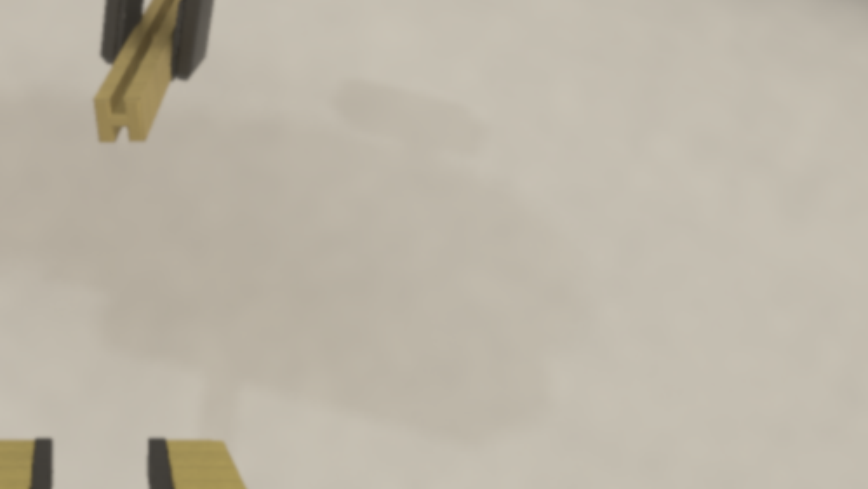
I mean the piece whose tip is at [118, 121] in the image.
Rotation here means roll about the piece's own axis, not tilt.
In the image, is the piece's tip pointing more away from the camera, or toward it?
Toward
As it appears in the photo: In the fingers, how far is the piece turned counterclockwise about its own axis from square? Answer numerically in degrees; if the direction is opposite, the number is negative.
12
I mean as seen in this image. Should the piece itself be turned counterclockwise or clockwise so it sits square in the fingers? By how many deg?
12° clockwise
